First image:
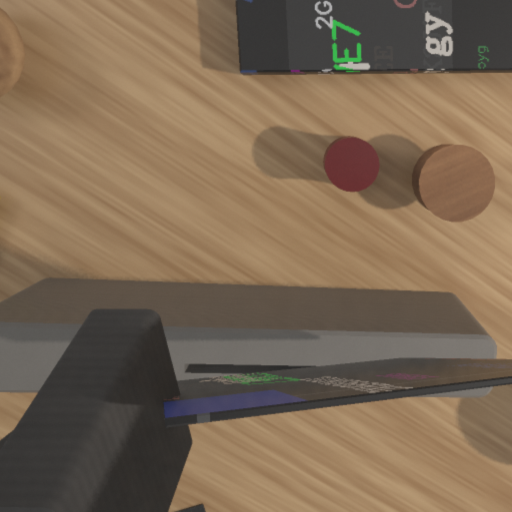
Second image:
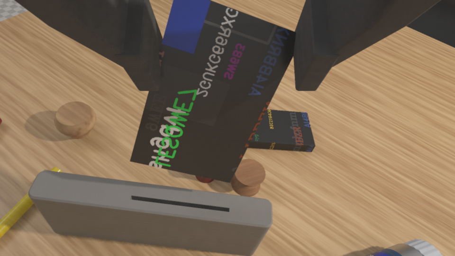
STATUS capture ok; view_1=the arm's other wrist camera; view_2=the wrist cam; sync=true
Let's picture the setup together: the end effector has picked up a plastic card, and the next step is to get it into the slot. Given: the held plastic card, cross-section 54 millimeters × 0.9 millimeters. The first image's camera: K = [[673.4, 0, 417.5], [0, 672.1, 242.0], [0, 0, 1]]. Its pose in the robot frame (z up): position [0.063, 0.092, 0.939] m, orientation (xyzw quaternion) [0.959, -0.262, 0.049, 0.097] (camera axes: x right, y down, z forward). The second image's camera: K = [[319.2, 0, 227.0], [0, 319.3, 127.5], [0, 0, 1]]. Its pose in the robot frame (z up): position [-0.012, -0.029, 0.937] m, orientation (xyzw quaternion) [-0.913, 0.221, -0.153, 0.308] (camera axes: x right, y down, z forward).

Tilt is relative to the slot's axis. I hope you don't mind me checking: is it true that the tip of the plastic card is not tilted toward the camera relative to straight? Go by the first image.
Yes

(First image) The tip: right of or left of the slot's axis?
Left

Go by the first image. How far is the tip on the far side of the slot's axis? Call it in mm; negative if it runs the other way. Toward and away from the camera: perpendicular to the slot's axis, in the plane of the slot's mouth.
-7.4

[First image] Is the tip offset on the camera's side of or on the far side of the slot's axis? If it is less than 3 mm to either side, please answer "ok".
Camera's side

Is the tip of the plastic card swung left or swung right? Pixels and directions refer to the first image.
It's swung left.

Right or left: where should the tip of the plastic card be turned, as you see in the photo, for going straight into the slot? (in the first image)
right

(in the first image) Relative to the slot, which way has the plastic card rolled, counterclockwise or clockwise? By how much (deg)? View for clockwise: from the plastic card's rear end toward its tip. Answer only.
Counterclockwise, 5°

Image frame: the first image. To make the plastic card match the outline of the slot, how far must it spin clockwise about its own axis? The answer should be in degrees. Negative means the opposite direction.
5
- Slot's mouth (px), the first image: (296, 370)
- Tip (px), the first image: (290, 371)
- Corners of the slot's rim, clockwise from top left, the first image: (184, 363), (403, 367), (403, 376), (184, 372)
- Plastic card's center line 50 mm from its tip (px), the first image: (347, 378)
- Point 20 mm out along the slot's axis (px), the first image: (293, 400)
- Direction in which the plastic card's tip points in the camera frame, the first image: [-0.35, 0.15, 0.92]
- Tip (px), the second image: (182, 172)
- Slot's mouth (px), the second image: (180, 203)
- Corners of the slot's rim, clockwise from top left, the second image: (131, 195), (229, 208), (229, 212), (130, 199)
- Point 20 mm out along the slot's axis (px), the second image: (181, 186)
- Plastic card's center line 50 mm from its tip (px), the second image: (213, 91)
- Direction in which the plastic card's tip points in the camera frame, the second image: [-0.35, 0.80, 0.49]
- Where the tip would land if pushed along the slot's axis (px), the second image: (180, 191)
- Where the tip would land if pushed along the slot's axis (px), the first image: (293, 342)

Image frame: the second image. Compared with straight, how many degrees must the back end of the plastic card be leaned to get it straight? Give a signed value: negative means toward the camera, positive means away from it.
-18°

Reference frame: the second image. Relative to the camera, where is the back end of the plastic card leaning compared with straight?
Away from the camera
